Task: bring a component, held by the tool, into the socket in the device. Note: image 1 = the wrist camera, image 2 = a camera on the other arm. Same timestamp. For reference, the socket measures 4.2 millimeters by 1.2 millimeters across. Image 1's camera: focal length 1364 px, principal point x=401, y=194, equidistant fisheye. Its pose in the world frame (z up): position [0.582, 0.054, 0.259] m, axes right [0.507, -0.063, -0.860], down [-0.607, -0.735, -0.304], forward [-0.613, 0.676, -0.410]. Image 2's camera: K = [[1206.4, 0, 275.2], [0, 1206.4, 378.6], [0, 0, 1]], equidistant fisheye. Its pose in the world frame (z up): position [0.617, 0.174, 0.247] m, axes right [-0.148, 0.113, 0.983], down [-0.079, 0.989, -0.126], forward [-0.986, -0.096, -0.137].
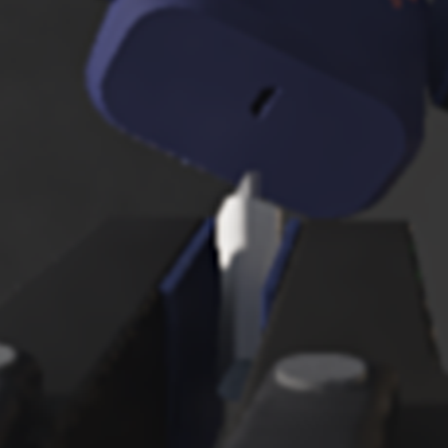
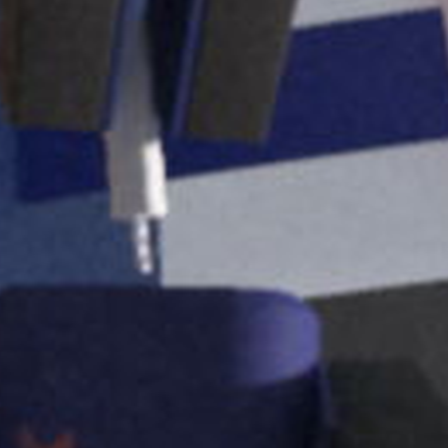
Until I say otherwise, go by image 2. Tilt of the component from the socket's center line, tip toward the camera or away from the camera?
Away
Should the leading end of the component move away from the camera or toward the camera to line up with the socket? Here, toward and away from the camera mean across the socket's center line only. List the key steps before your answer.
Image 2: tip at x=144, y=271, socket at x=148, y=291
Image 1: tip at x=247, y=184, socket at x=262, y=101
Let g be the gap along the axis, d the offset away from image 2's camera, and s the offset to the right in image 2
s ≈ -0.6 mm
In image 2 it looks 2.2 mm out along the axis: 1.0 g - 0.1 d = 2.2
In image 1 it looks 8.5 mm out along the axis: 0.61 g + 0.79 d - 0.03 s = 8.5
Solving: g = 3.0 mm, d = 8.4 mm
Answer: Toward
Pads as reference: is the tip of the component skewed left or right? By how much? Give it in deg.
Right, 7°
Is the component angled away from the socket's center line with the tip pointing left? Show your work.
Tip at x=144, y=271
20 mm back along its center line: x=129, y=92
If it were straight, that would be at x=154, y=95
The difference has a component of 25.0 px left
At about 8.98 px/mm, that's 25.0 / 8.98 = 2.8 mm
Its rear end leans asin(2.8 / 20) = 8° that way, so its tip points right
Answer: No
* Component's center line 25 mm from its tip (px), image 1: x=251, y=359
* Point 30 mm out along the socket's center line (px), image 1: x=215, y=319
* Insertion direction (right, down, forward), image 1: [0.05, -0.65, 0.76]
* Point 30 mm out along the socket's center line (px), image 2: x=164, y=13
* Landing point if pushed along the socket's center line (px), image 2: x=142, y=299
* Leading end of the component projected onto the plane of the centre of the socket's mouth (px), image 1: x=251, y=165
